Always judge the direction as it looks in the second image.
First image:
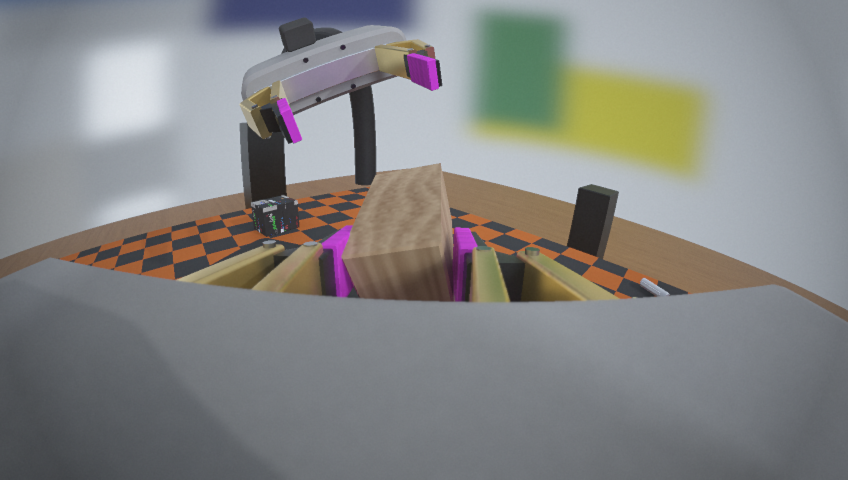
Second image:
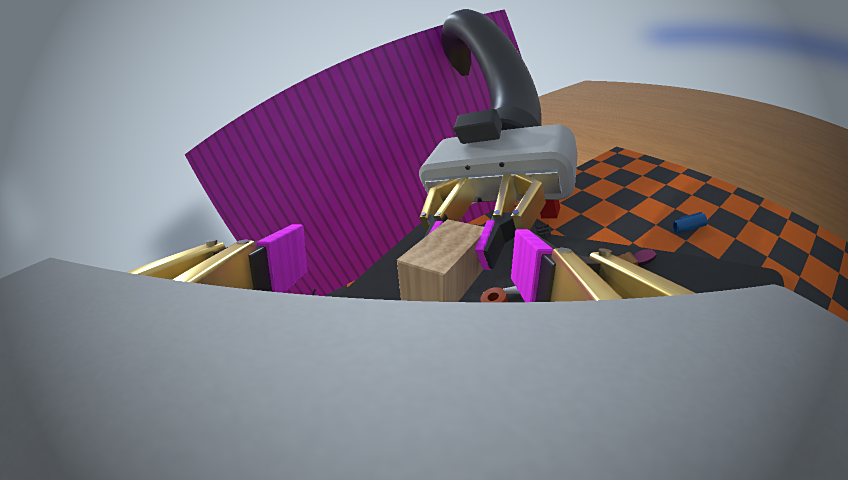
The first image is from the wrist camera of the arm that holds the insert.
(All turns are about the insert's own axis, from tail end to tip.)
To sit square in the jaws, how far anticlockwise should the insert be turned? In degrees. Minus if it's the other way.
11.8

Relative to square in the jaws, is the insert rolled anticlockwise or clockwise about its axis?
clockwise

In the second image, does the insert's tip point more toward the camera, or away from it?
toward
